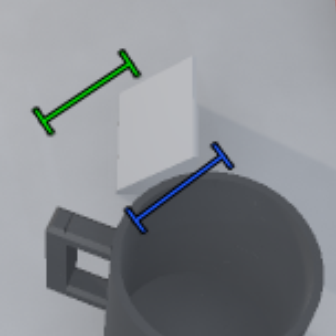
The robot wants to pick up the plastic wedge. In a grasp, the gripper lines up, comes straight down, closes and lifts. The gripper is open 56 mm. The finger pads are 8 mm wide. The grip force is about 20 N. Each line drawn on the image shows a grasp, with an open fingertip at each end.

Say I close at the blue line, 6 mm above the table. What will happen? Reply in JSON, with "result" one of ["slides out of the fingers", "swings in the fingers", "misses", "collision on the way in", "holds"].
{"result": "slides out of the fingers"}
